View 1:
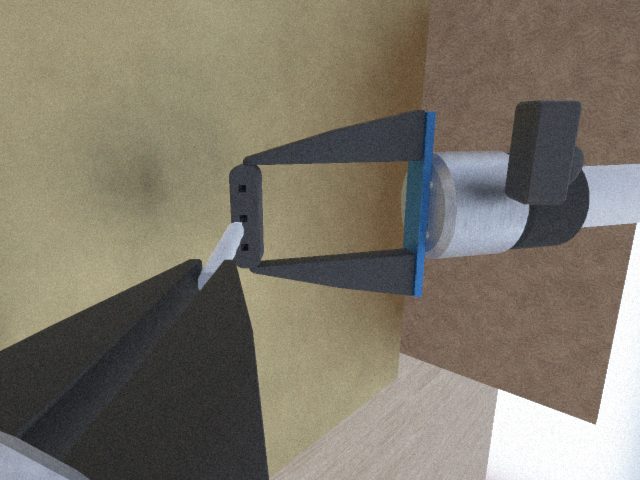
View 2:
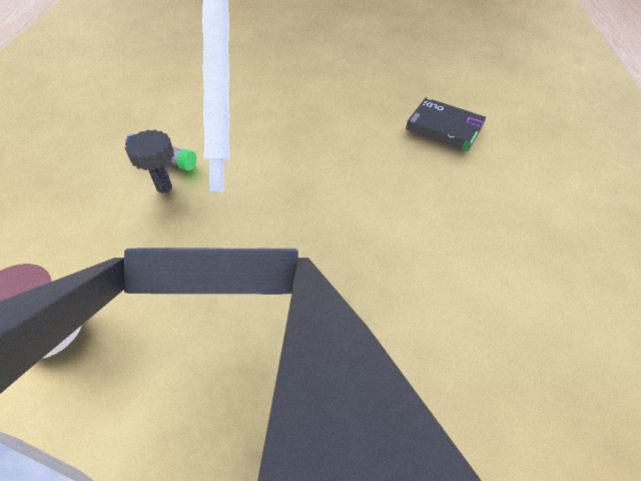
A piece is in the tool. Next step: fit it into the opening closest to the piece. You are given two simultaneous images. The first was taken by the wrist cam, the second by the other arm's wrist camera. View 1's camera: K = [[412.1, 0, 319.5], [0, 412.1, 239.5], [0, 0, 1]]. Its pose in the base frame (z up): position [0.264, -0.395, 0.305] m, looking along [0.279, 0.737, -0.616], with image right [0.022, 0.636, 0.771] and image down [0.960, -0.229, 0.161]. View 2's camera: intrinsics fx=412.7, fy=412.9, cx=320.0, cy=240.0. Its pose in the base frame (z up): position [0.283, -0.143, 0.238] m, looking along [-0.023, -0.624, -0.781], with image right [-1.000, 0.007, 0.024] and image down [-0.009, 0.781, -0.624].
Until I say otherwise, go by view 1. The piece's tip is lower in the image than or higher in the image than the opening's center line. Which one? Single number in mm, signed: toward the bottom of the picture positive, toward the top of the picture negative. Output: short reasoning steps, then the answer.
Tip at [238, 225], opening at [243, 218]
Gap along the axis ≈ 21.1 mm
Pushed straight in, it lands at [245, 216]
Its miss has a component of 1.7 px toward the top of the picture
Scale that way ≈ 1.62 px/mm
Offset = 1.7 / 1.62 = 1.0 mm
So: -1.0
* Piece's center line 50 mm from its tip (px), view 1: [224, 253]
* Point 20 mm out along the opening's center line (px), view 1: [236, 227]
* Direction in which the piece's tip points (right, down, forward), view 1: [-0.07, -0.27, 0.96]
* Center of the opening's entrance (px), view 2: [215, 248]
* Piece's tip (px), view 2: [217, 191]
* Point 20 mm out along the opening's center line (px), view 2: [215, 195]
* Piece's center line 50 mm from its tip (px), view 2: [216, 53]
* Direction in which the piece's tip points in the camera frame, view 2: [-0.01, 1.00, 0.08]
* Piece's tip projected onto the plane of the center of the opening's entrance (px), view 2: [217, 248]
